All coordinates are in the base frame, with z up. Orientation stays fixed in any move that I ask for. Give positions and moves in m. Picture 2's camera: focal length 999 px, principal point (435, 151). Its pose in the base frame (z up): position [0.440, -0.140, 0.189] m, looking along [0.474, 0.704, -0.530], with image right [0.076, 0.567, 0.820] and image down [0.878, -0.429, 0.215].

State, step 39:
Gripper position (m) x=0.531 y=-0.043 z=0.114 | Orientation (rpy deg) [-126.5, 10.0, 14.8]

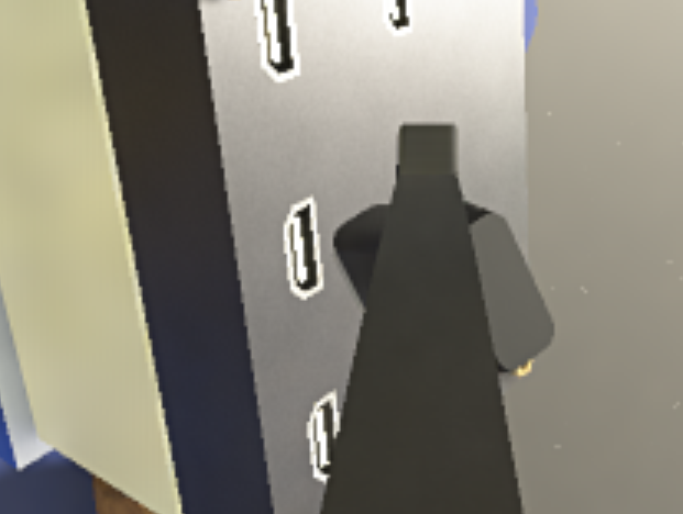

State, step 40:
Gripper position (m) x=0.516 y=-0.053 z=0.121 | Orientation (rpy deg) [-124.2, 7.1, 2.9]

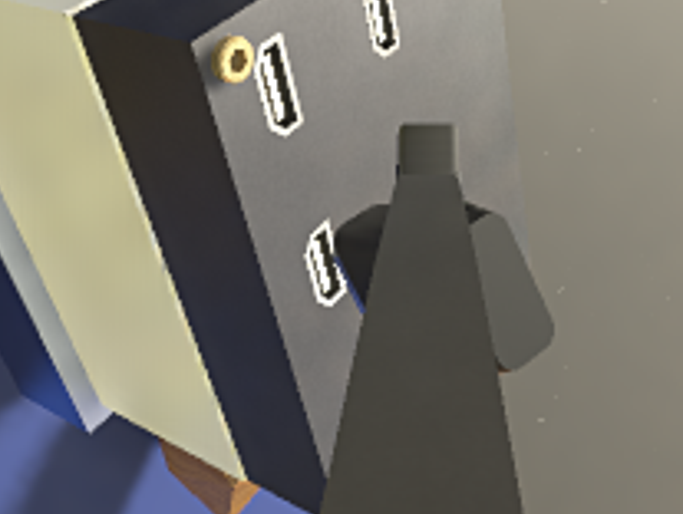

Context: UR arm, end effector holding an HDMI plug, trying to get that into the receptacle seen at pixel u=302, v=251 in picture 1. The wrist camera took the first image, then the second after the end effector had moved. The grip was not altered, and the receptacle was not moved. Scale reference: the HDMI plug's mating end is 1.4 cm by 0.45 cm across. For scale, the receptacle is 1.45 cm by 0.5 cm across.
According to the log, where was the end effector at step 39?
x=0.531 y=-0.043 z=0.114
